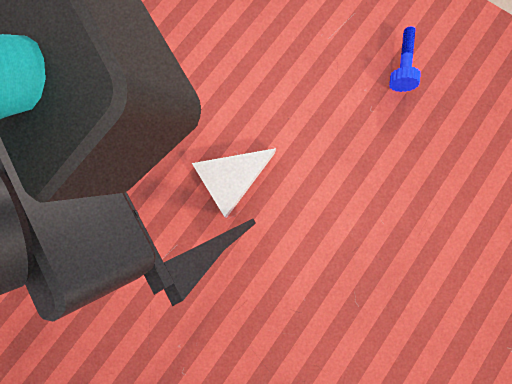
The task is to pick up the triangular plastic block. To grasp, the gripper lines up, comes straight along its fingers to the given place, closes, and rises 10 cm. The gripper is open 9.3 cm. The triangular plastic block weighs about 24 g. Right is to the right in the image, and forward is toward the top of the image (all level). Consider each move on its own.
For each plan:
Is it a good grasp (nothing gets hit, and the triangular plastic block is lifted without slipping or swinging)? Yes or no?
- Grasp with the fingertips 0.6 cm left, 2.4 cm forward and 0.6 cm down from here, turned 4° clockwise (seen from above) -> No
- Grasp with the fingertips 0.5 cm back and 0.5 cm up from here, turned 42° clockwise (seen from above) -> No
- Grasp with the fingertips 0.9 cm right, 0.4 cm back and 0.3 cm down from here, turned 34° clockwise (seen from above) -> Yes
